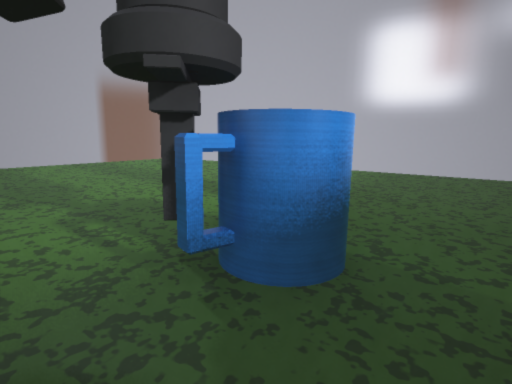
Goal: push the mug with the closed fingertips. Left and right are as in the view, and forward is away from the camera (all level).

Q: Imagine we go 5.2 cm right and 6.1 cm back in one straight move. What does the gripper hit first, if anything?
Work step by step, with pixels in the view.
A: Path of the gripper's tip: [180, 218] to [254, 251]
Height above the table: 2.1 cm to 2.1 cm
After 2.4 cm, a finger hits the mug at [218, 113].
Answer: The mug
